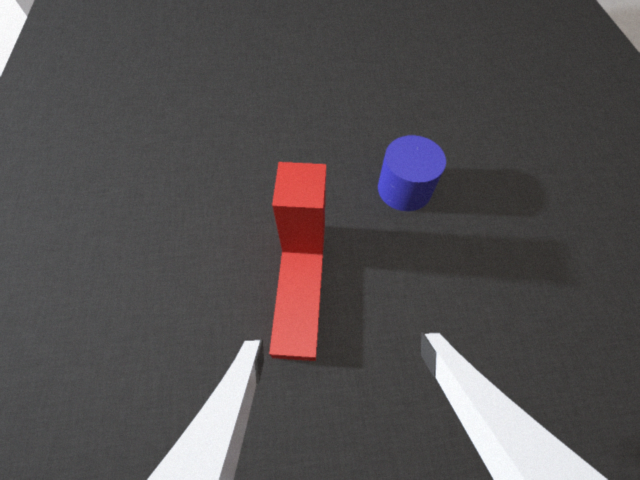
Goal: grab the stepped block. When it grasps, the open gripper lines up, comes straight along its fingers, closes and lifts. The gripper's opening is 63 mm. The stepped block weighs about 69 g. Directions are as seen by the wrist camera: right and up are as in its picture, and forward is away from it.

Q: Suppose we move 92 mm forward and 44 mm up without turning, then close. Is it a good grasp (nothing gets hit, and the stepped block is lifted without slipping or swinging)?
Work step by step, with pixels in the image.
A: Open fingertips: (285, 240) and (382, 236)
Their height above the table: 20 mm
Way in: a finger hits the stepped block at (283, 237).
Answer: No

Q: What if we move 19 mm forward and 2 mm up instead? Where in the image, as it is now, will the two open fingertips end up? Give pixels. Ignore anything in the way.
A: (270, 332) and (409, 326)

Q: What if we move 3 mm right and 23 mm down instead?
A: (269, 407) and (427, 400)

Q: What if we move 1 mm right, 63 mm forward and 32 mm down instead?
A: (281, 372) and (391, 367)
